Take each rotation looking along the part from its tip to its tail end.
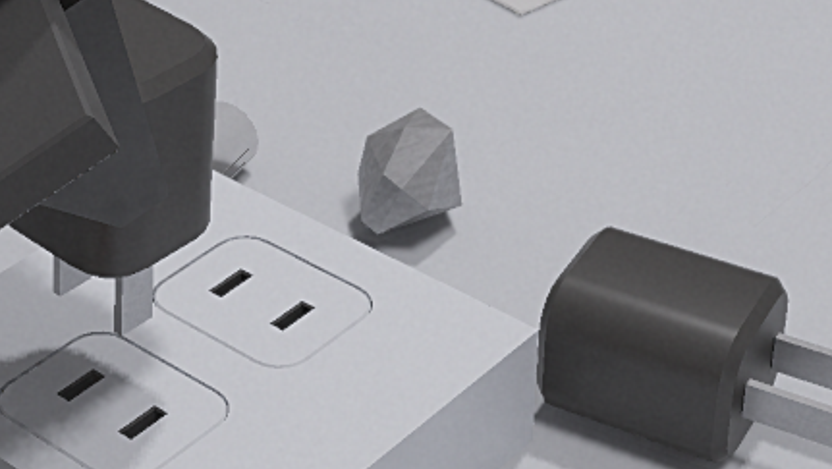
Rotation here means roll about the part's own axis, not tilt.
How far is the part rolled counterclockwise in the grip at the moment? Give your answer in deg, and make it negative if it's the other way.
-31.1
